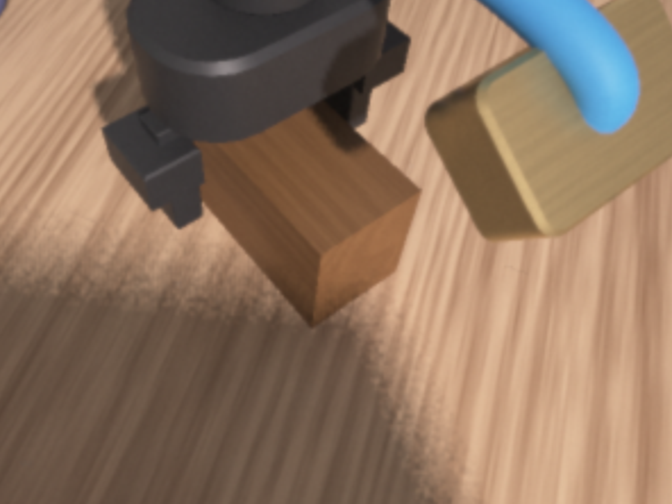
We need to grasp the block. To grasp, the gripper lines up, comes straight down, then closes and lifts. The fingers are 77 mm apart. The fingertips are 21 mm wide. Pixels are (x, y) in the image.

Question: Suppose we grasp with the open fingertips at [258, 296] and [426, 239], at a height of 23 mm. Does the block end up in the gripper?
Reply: Yes
